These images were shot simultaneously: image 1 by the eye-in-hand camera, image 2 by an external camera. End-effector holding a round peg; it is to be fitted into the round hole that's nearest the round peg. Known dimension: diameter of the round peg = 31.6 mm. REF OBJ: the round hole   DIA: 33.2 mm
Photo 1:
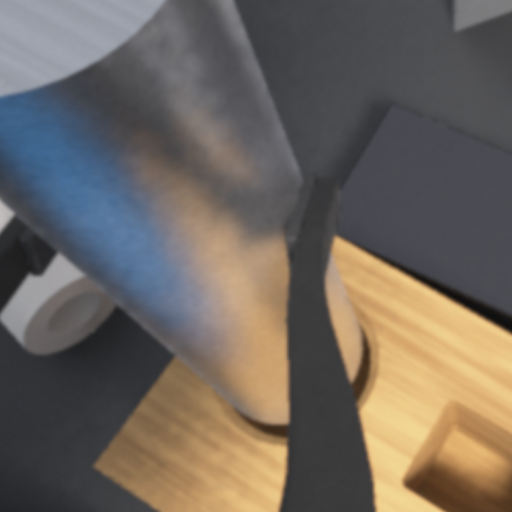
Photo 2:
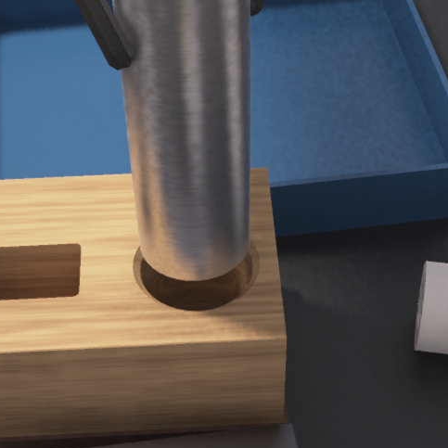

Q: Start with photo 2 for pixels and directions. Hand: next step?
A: It's lined up and straight, so guide it straight in.
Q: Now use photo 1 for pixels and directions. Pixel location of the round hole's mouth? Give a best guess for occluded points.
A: (295, 361)
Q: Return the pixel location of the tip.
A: (287, 349)
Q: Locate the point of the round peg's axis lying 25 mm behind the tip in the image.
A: (262, 312)
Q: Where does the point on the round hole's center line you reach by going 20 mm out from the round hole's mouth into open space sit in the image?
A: (278, 335)
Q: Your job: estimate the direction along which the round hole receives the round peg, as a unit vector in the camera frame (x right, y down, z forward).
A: [0.00, 0.42, 0.91]
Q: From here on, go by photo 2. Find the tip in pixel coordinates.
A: (194, 239)
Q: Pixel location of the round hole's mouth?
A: (196, 263)
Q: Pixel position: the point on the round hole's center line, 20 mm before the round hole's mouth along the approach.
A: (193, 214)
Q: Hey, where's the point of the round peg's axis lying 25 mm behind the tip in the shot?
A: (191, 173)
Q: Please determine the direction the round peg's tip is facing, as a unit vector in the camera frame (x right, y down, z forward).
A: [0.01, 0.64, 0.77]
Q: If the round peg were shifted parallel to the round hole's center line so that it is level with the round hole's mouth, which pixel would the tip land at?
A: (196, 263)
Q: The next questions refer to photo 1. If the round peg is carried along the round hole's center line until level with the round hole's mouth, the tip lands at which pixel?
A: (296, 361)
